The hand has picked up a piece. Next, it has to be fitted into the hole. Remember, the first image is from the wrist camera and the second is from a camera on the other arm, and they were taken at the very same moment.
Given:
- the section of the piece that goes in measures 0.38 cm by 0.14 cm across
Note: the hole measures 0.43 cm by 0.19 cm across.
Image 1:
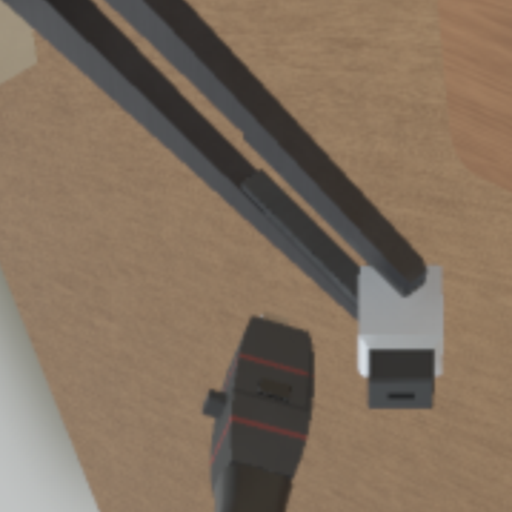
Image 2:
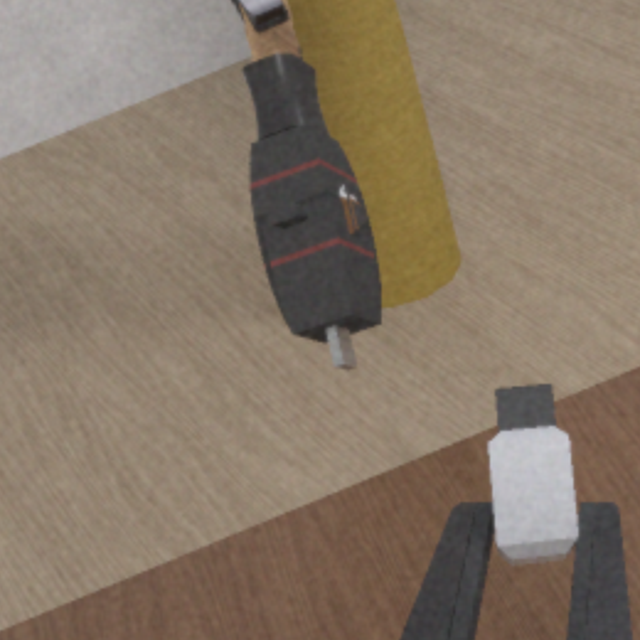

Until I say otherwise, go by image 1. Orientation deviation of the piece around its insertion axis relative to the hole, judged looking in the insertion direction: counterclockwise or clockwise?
clockwise

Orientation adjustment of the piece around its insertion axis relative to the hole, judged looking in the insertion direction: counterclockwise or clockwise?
counterclockwise

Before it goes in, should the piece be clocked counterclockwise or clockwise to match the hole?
counterclockwise

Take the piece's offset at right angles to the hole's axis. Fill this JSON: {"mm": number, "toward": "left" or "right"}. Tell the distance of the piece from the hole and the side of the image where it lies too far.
{"mm": 19.6, "toward": "left"}

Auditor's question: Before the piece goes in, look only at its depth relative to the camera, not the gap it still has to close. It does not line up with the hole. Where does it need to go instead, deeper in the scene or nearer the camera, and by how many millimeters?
Deeper in the scene, 21.8 mm

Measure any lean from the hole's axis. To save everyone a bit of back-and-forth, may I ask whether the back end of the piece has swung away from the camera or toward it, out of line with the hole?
Toward

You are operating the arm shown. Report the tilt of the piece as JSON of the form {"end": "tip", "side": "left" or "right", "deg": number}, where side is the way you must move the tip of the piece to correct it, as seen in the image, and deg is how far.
{"end": "tip", "side": "left", "deg": 2}

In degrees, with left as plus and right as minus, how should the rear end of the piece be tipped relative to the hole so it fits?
-2°

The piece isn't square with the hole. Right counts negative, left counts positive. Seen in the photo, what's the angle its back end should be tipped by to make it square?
-2°
